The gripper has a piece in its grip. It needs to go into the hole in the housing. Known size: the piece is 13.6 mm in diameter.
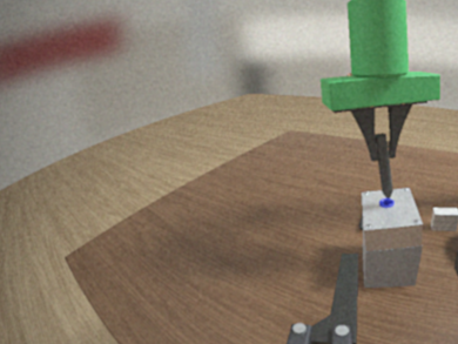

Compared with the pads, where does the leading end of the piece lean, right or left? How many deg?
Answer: 6° right

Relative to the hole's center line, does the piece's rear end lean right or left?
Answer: Left

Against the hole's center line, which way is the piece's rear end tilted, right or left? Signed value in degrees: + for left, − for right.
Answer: +4

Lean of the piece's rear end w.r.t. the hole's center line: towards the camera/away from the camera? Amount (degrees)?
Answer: 2° towards

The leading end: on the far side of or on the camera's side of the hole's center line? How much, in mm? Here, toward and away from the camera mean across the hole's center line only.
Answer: Hard to tell from this view: somewhere between 5.0 mm to the camera's side and 7.0 mm to the far side. A closer look or another angle would help.

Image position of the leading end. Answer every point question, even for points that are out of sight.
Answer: [388, 197]

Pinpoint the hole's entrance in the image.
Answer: [386, 201]

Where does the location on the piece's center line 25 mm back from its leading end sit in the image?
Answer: [386, 179]

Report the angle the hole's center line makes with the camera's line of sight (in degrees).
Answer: 59

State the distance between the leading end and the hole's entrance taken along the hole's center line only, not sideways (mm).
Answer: 8.0

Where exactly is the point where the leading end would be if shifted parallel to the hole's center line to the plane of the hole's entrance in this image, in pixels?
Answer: [388, 202]

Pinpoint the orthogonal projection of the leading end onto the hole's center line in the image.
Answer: [386, 196]
